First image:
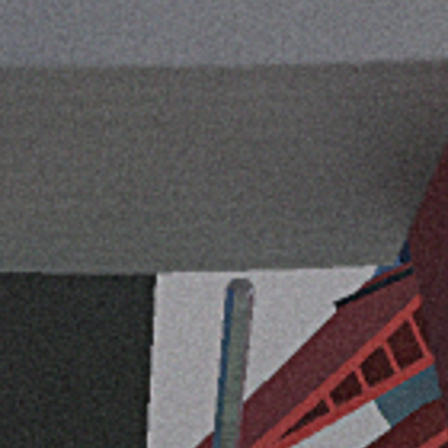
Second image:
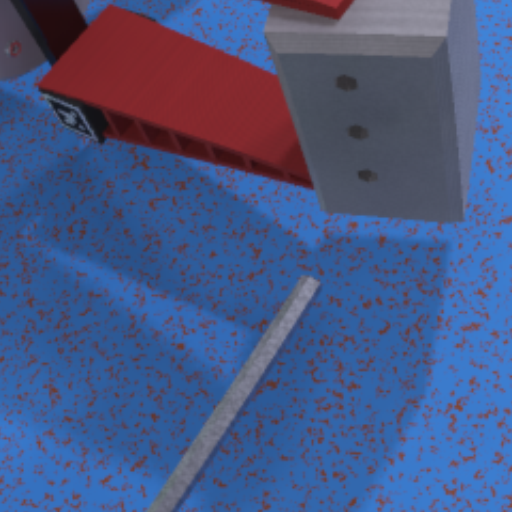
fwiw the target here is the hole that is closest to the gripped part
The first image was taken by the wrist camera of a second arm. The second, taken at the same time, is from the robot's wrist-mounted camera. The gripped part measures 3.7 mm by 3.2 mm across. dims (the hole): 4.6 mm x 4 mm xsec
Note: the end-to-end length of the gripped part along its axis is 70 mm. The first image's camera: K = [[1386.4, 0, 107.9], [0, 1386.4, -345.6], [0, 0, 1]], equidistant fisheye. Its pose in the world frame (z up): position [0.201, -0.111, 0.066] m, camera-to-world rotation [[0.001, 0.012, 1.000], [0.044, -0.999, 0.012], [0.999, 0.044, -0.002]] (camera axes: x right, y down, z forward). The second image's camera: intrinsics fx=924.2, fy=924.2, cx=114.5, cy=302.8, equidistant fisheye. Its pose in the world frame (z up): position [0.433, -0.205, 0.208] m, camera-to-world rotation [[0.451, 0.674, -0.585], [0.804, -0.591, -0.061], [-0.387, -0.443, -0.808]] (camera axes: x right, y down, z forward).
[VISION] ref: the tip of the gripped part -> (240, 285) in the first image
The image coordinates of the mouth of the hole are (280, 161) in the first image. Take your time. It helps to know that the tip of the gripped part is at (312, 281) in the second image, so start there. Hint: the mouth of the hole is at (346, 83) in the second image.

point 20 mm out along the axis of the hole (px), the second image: (325, 176)
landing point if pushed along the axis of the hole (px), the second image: (356, 87)
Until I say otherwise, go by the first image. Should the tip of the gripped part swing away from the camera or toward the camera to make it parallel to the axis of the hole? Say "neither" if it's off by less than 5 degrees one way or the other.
toward
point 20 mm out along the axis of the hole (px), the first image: (262, 239)
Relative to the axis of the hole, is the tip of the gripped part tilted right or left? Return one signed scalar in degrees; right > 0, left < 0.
-5
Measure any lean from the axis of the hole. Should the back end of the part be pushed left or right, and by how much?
Left, 5°
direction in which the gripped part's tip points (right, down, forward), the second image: [0.56, -0.80, 0.22]
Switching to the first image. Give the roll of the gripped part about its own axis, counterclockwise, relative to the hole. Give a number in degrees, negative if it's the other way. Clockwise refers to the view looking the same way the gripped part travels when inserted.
1
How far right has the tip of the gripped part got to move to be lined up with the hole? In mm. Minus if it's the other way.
1.3
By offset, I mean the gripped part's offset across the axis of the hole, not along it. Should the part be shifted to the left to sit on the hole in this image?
No
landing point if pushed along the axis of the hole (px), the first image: (270, 147)
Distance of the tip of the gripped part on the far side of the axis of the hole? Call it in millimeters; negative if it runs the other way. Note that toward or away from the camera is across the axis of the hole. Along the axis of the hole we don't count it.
1.4
